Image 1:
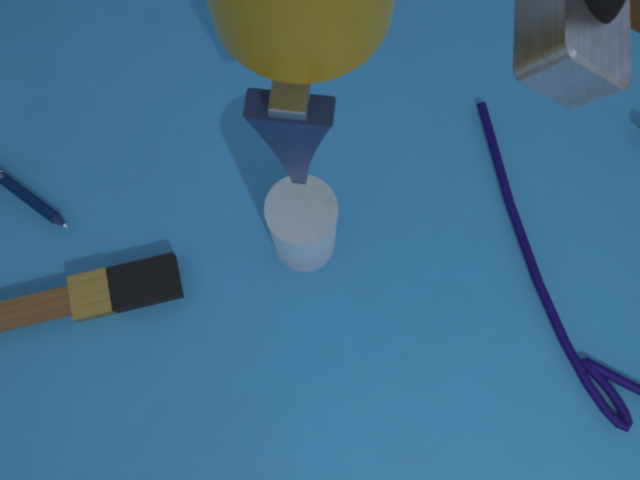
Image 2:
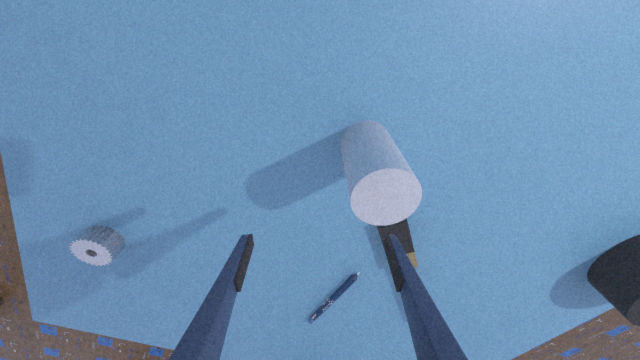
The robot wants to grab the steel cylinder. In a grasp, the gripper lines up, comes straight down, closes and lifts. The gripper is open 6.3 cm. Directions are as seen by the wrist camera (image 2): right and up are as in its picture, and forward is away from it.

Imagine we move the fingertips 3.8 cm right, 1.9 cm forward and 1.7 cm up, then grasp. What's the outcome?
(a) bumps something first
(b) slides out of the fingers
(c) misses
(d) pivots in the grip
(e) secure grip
c

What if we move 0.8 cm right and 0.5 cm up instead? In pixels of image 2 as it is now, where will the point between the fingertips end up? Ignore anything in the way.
(335, 227)
